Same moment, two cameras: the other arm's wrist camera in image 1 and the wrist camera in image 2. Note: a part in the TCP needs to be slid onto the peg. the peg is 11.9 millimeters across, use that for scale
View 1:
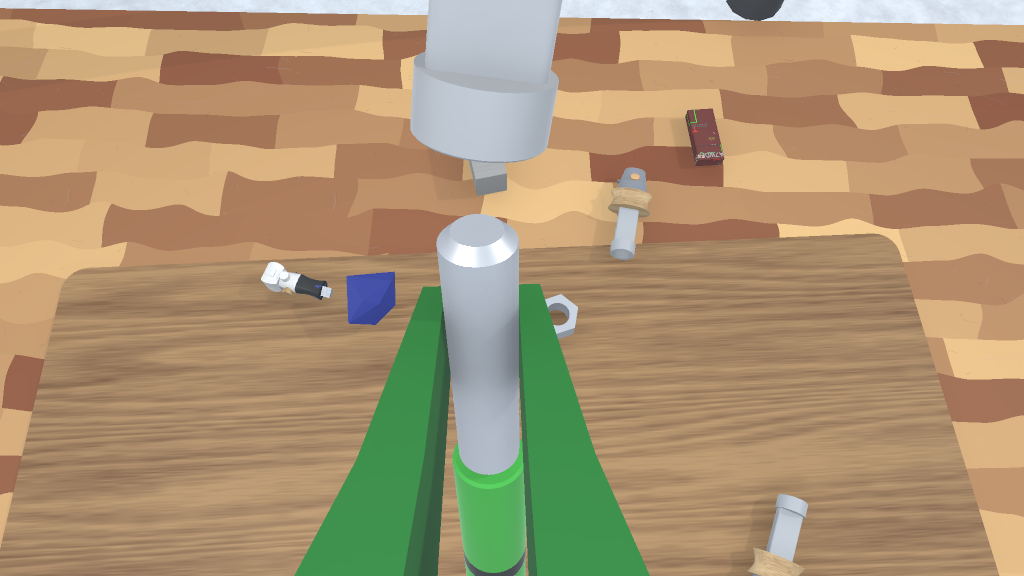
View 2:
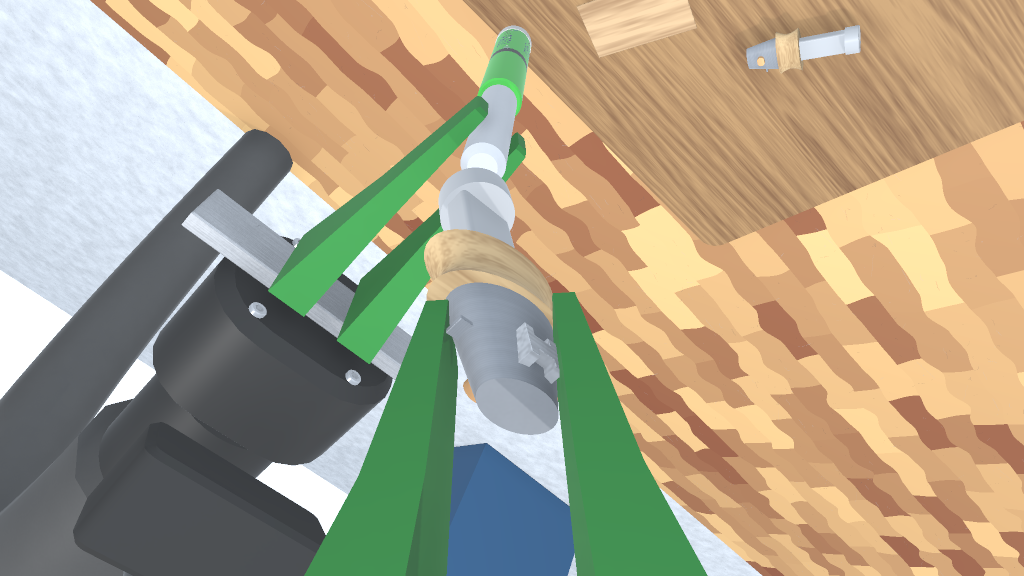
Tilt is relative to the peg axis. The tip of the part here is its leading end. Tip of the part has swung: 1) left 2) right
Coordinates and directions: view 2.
1
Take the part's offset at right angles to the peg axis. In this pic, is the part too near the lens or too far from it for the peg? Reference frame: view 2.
Too far
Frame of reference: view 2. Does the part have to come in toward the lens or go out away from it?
in
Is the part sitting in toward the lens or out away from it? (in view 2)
out
